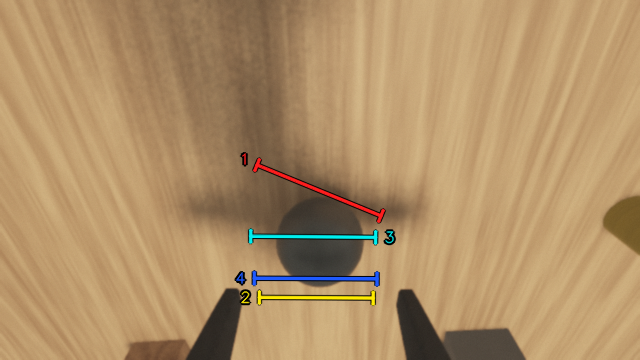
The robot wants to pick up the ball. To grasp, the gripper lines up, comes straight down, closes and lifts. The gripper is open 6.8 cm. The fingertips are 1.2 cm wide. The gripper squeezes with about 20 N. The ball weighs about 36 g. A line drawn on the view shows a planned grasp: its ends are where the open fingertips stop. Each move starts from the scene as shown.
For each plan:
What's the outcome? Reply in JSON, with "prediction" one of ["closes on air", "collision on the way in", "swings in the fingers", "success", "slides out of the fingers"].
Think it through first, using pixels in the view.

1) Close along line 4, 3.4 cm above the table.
Open fingertips: (254, 278) and (377, 278)
Way in: clear.
The fingers overlap it by 1.0 cm from their tips.
They meet a corner or a slope.
That's too steep for friction to hold.
Answer: {"prediction": "slides out of the fingers"}

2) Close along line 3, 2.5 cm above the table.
Open fingertips: (250, 236) and (375, 237)
Way in: clear.
The fingers overlap it by 2.3 cm from their tips.
Width at the pads: 4.8 cm
Once gripped, the pads press on it about 5° from head-on.
Weight: about 36 g
Center of mass: (319, 241), 0.4 cm horizontally from the middle of where it's gripped
The pads can hold that.
Answer: {"prediction": "success"}
